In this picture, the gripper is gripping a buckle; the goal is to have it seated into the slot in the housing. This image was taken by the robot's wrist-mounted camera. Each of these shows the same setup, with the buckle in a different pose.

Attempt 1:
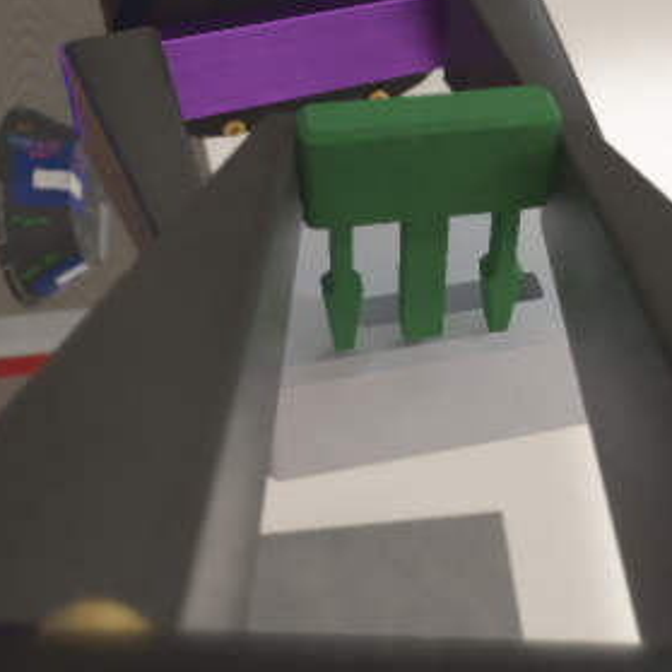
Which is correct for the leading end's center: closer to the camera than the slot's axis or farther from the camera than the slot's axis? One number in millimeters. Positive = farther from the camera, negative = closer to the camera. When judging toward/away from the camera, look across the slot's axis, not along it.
-7

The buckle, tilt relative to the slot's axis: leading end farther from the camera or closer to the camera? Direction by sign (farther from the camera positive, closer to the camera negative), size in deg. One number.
-4
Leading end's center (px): [419, 328]
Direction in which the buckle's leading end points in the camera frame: [0.00, 0.83, 0.55]

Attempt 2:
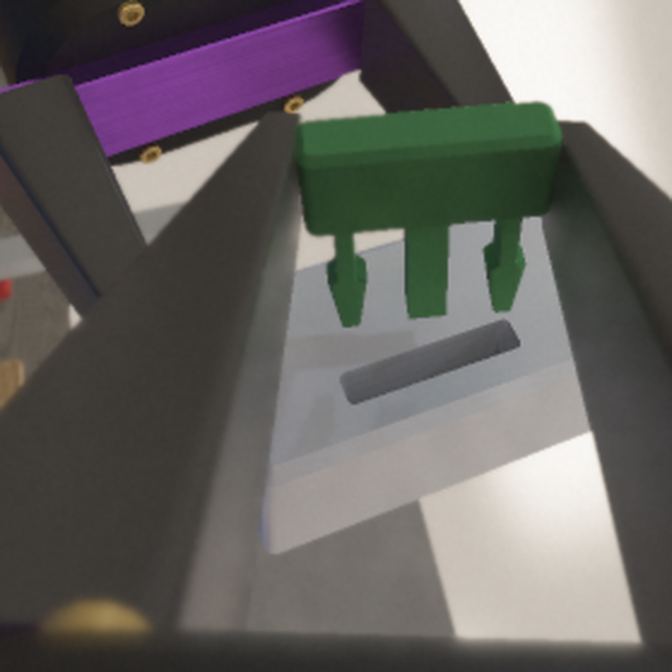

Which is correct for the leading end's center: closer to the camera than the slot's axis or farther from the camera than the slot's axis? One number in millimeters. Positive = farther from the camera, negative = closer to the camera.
+3

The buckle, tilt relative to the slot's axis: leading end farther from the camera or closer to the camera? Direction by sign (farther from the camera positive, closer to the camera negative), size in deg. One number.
+2
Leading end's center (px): [425, 305]
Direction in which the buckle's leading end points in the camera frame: [0.03, 0.71, 0.70]

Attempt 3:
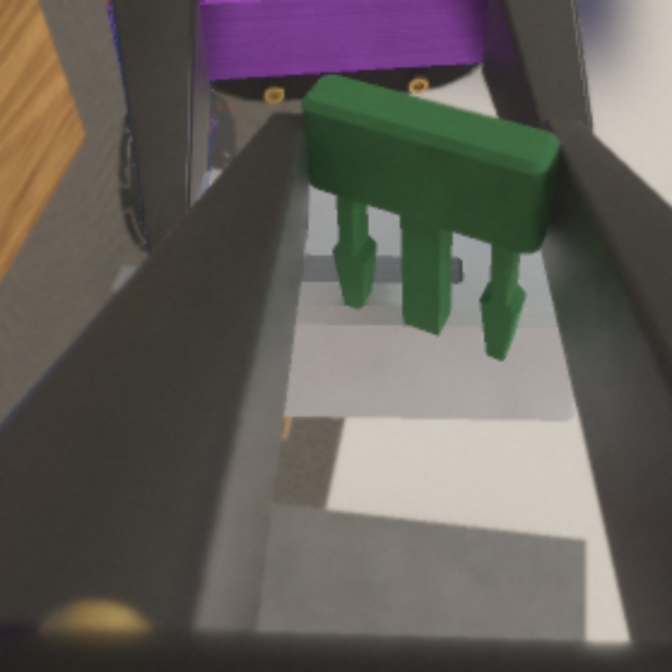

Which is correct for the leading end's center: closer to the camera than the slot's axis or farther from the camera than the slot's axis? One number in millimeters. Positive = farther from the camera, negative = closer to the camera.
-10
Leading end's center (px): [427, 320]
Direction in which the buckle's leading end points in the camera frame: [0.04, 0.79, 0.61]
